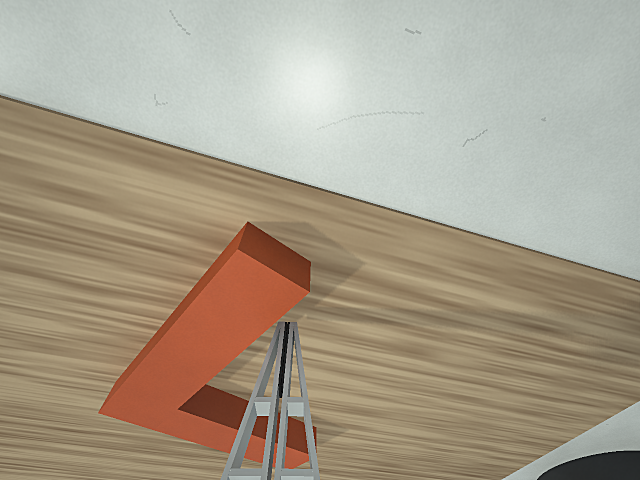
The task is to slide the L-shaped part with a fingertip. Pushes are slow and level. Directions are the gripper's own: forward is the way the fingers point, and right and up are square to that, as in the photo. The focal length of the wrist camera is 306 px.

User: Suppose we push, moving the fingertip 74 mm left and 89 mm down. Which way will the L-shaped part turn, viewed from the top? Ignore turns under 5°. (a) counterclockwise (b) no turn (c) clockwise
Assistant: b

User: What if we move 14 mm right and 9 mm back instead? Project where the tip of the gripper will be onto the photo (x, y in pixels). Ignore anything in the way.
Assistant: [325, 349]
